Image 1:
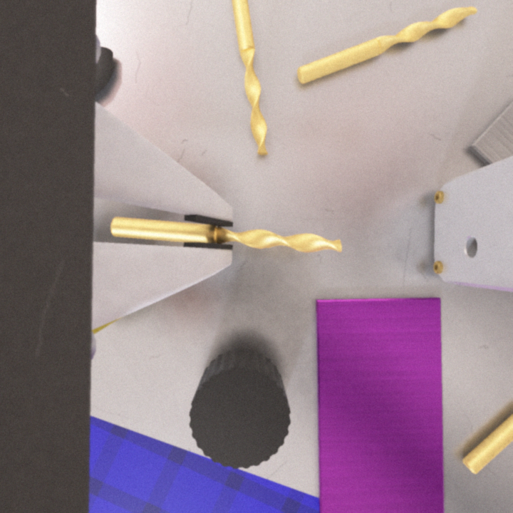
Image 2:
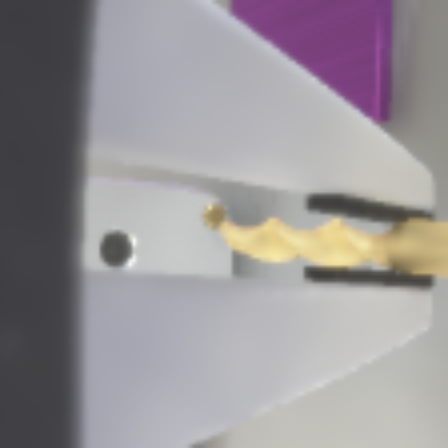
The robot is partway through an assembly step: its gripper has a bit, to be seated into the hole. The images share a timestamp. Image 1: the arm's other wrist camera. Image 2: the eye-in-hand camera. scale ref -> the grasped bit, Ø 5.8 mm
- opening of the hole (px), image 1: [470, 247]
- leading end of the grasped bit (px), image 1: [339, 245]
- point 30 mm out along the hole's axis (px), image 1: [374, 245]
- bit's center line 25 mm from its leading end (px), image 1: [258, 238]
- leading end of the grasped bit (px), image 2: [234, 237]
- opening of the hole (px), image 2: [118, 249]
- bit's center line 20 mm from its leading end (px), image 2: [313, 241]
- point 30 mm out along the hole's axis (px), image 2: [201, 242]
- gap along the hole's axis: 41.0 mm
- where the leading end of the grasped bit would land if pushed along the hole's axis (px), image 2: [113, 247]
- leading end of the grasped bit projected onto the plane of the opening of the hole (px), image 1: [472, 247]
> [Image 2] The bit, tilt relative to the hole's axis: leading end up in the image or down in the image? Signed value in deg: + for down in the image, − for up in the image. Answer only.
-3.7
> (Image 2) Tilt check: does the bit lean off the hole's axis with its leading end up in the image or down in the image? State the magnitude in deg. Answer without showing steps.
3.7° up
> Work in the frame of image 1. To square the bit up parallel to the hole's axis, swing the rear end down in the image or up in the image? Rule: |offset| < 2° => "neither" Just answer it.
down
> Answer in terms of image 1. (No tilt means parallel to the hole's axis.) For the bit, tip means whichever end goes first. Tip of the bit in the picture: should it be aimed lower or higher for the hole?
higher
